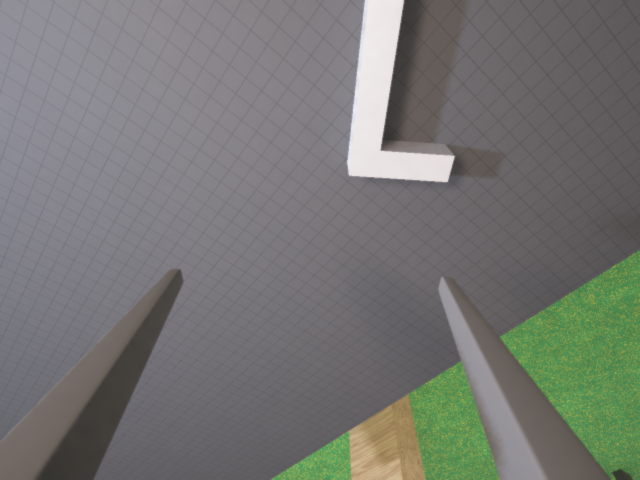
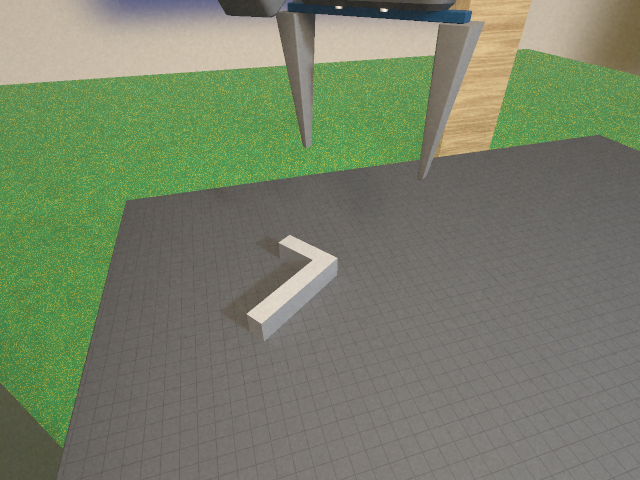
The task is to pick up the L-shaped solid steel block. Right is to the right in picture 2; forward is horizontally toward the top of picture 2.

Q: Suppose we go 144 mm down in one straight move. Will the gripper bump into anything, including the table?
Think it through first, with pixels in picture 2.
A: Path of the gripper's tip: (359, 161) to (351, 283)
Height above the table: 145 mm to 2 mm
After 121 mm, a finger hits the L-shaped solid steel block at (313, 247).
Answer: Yes.
